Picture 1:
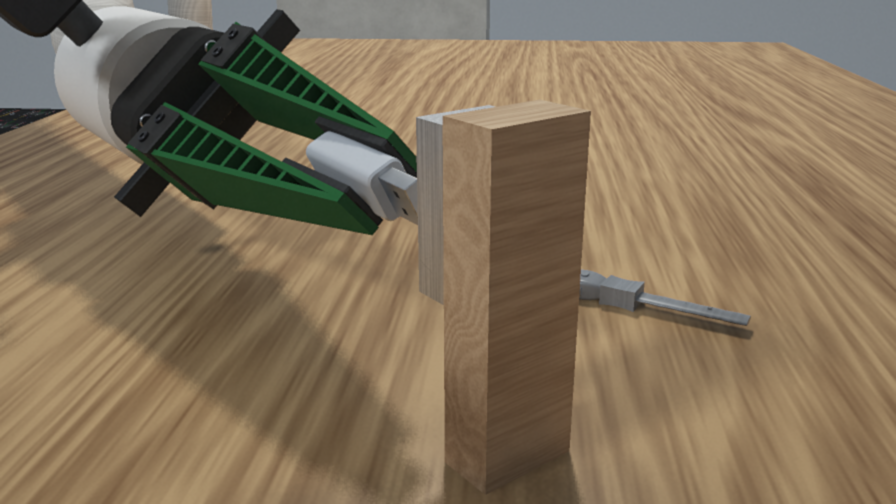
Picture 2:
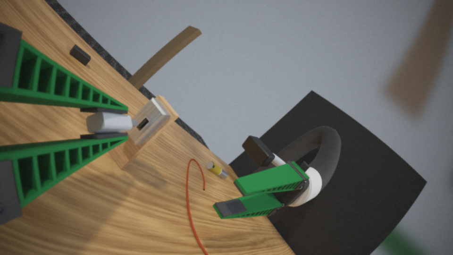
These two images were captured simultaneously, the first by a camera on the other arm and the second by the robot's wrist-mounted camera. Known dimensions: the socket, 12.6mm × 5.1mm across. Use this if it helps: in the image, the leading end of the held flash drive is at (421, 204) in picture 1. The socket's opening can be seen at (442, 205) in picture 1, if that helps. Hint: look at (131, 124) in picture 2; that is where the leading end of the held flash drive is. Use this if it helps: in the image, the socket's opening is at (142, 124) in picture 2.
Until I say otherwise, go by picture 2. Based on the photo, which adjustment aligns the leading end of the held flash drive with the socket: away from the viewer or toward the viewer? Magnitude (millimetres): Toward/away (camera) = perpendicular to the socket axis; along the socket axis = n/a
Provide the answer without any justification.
4.4 mm toward
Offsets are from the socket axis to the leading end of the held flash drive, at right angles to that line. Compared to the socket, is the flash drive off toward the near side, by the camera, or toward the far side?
Toward the far side, 4.4 mm.
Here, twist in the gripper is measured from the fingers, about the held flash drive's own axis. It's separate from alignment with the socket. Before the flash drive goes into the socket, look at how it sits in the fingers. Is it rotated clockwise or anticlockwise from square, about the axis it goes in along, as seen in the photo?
It's rotated anticlockwise from square.
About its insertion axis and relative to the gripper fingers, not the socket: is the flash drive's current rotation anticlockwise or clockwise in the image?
anticlockwise
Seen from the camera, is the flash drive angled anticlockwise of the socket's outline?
No
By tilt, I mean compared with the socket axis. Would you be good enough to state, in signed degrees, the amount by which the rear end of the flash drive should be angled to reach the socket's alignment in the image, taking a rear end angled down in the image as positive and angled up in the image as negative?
+2°
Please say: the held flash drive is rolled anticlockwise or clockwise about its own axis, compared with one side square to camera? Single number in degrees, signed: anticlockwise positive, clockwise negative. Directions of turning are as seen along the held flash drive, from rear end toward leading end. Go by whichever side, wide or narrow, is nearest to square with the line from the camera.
+18
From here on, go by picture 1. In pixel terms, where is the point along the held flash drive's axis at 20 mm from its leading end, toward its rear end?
(377, 182)
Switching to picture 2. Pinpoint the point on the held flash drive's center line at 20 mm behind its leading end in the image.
(117, 123)
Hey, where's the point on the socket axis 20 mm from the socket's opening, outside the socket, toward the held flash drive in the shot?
(131, 124)
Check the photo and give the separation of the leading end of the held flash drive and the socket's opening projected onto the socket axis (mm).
11.8
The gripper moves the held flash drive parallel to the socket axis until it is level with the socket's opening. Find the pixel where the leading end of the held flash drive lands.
(138, 124)
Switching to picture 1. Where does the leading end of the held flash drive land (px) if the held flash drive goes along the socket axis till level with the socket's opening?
(451, 217)
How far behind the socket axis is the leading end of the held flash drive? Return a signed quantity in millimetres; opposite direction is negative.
+4.0
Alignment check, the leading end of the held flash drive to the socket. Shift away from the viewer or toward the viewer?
Toward
